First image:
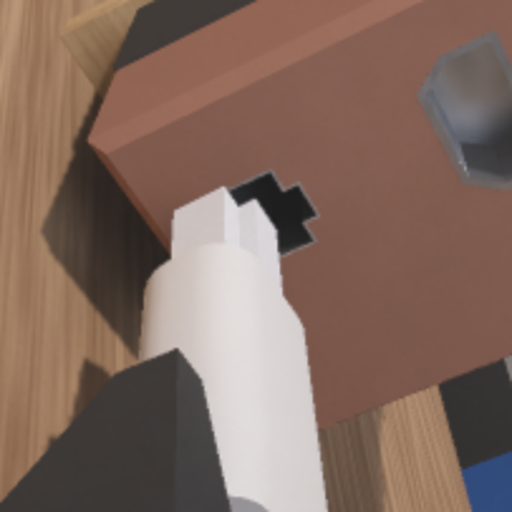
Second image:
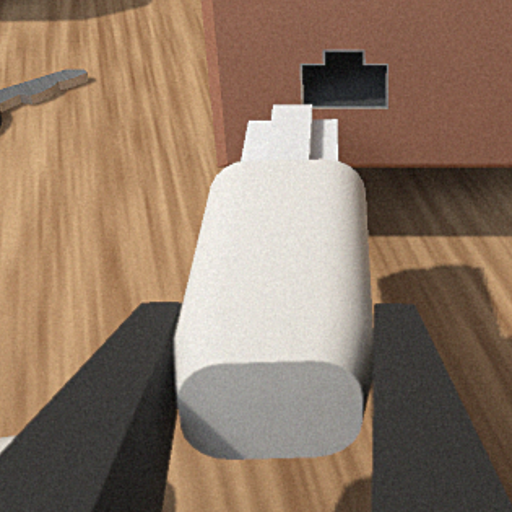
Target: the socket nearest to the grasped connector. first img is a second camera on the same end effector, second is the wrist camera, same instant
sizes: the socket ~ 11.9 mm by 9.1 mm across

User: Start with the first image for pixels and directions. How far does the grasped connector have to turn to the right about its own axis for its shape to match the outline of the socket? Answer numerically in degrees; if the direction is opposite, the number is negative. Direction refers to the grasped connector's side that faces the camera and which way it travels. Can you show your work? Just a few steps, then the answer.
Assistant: Across its tip, its midline runs from (192, 250) to (257, 217)
Matched to the socket, that would run from (192, 250) to (257, 217)
So it's rolled about 0°
Final answer: 0
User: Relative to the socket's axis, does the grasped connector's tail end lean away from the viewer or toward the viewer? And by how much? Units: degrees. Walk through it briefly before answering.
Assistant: If it were straight, the grasped connector would be seen about 34° from end-on
It's seen about 33° from end-on
Its tail end leans 34 - 33 = 1° toward the viewer, so its tip points away from the viewer
Final answer: 1 deg toward
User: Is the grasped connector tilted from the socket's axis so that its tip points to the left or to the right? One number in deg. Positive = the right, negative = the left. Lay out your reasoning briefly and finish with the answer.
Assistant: Tip at (224, 234)
30 mm back along its center line: (228, 414)
If it were straight, that would be at (198, 417)
The difference has a component of 29.7 px to the right
At about 11.01 px/mm, that's 29.7 / 11.01 = 2.7 mm
Its tail end leans asin(2.7 / 30) = 5° that way, so its tip points to the left
Final answer: -5
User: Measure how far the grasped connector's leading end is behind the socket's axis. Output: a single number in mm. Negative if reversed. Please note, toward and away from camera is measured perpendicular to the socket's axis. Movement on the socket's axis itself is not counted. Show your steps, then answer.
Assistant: The first image: tip at (224, 234), socket at (269, 217)
The second image: tip at (294, 141), socket at (344, 86)
Let g be the gap along the axis, d the offset away from the first image's camera, and s the offset to the right in the first image
s ≈ -5.3 mm
In the first image it looks 2.3 mm out along the axis: 0.54 g + 0.84 d + 0.03 s = 2.3
In the second image it looks -6.3 mm across the axis (right is positive): 0.86 d + 0.52 s = -6.3
Solving: g = 11.0 mm, d = -4.1 mm
Final answer: -4.1
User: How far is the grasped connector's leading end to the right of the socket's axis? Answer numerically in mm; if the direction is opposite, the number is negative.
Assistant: -5.3
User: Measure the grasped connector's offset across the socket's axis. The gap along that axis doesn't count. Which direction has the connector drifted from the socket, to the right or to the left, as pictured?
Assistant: It has drifted to the left.
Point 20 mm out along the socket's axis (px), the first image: (262, 314)
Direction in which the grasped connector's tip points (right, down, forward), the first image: [-0.11, -0.49, 0.86]
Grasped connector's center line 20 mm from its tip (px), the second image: (286, 228)
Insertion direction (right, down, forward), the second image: [0.00, -0.48, 0.88]
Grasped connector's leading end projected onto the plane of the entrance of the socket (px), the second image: (300, 98)
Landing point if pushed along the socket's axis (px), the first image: (231, 186)
